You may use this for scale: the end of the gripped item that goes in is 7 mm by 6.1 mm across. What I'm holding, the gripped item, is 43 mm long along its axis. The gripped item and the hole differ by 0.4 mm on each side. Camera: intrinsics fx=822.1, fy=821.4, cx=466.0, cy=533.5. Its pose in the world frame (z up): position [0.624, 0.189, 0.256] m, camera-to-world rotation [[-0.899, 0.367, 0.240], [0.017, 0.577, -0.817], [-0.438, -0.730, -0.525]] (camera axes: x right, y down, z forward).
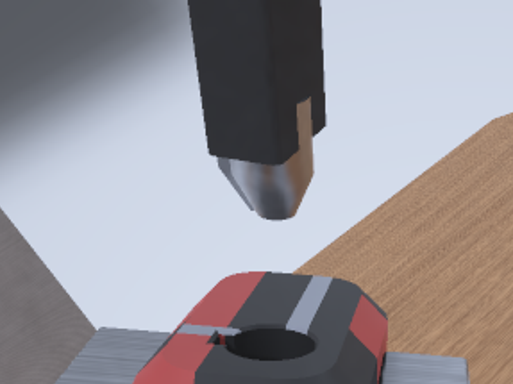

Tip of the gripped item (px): (276, 212)
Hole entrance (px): (271, 341)
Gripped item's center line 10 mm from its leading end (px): (264, 68)
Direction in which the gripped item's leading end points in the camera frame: [-0.07, 0.72, 0.69]
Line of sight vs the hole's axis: 68 degrees
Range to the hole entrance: 6.8 cm
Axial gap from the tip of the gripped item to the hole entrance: 9 mm
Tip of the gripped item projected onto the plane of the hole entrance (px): (281, 319)
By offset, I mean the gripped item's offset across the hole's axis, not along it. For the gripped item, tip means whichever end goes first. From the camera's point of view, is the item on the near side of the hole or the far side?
The far side.
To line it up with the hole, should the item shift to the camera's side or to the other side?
the camera's side
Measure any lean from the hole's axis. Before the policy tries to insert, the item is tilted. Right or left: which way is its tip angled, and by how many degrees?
Right, 2 degrees
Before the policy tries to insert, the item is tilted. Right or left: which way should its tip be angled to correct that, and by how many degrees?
Left, 2 degrees
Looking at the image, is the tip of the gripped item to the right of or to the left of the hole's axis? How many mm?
1 mm right
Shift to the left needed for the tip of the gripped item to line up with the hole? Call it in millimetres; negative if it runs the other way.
1
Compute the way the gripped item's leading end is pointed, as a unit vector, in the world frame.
[0.50, -0.14, -0.86]
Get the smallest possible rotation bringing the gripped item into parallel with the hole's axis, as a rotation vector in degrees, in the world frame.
[7, -1, 4]
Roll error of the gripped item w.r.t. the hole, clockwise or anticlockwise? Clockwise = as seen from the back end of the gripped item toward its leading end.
Clockwise
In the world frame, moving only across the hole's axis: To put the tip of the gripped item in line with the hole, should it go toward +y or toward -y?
+y
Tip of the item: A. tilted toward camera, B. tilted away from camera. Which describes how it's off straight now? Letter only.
B
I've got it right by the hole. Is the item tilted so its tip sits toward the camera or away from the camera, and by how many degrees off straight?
Tip away from the camera, 8°
